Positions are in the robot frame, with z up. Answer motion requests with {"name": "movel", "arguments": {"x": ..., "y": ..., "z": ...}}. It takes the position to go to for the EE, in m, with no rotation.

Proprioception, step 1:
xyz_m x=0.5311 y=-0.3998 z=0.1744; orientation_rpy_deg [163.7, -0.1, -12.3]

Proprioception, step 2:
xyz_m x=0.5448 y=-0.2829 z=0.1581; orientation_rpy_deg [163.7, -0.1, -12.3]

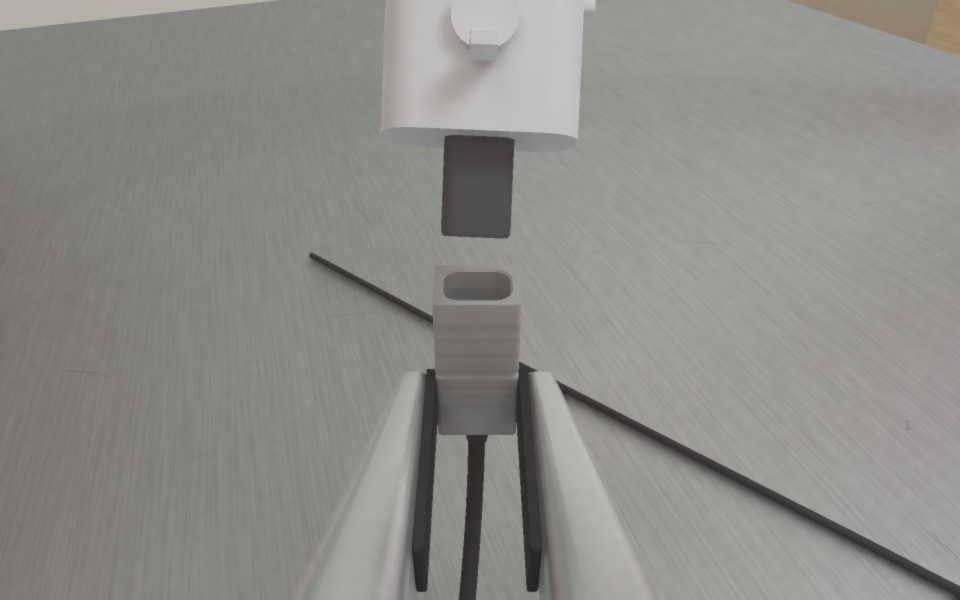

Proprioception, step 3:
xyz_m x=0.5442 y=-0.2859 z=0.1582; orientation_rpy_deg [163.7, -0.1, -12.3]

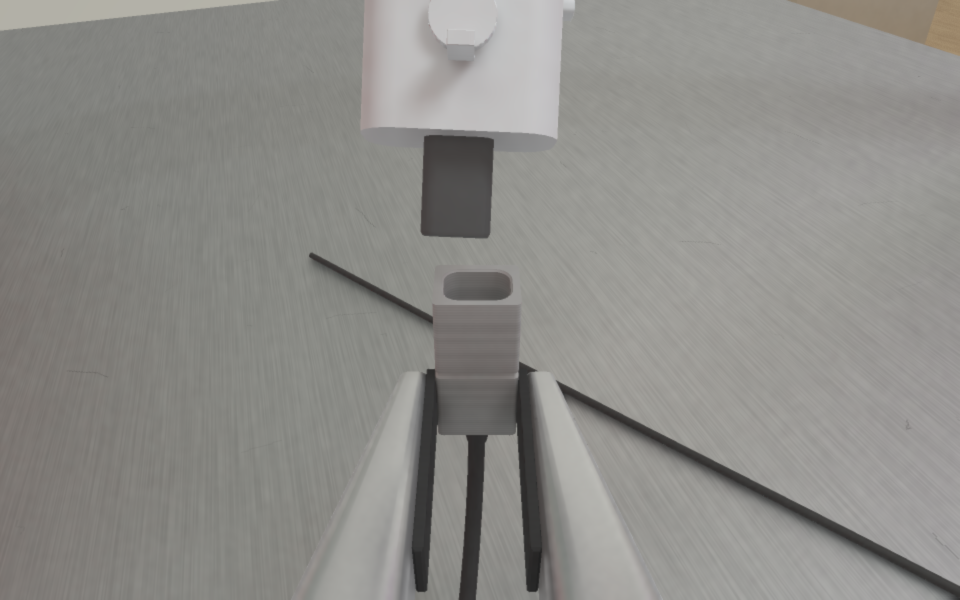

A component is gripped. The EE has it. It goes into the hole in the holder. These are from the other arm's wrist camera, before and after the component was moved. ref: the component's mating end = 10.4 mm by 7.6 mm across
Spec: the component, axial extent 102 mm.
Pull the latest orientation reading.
[163.7, -0.1, -12.3]

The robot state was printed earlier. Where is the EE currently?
x=0.5442 y=-0.2859 z=0.1582

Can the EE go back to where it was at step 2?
{"name": "movel", "arguments": {"x": 0.5448, "y": -0.2829, "z": 0.1581}}
